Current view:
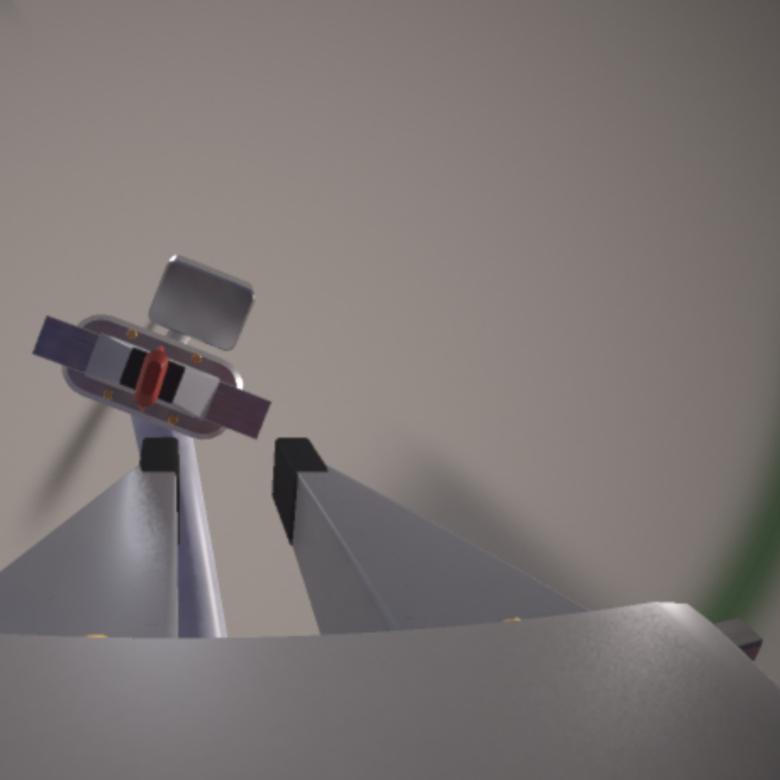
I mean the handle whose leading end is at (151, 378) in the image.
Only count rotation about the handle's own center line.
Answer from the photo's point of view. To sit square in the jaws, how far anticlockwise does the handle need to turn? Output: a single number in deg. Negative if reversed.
-3.8

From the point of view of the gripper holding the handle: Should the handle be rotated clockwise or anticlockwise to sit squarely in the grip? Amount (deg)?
3.8 degrees anticlockwise
